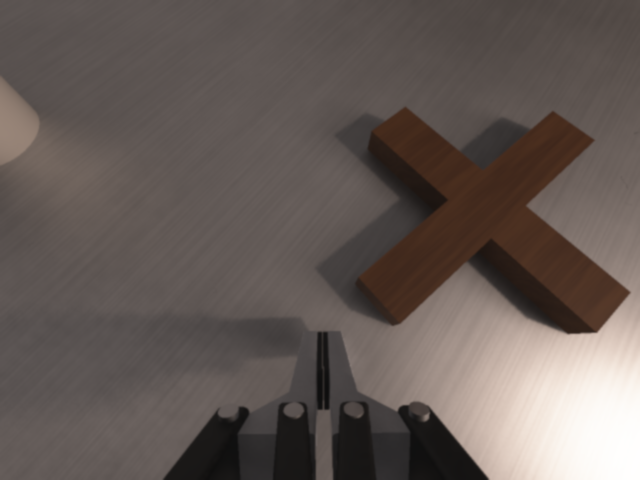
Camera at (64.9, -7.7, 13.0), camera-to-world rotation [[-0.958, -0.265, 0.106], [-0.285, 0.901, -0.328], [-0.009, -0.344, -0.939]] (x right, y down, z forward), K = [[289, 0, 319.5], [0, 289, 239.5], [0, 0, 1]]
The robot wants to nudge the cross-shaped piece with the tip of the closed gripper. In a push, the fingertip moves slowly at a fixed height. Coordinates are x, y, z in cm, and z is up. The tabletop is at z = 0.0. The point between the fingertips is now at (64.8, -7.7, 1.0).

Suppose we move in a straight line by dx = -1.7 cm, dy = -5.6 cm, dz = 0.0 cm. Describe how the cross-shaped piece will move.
It slides, and turns clockwise by about 15° (seen from above).

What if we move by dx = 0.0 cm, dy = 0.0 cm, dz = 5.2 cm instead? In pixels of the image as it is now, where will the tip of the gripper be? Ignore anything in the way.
(322, 347)
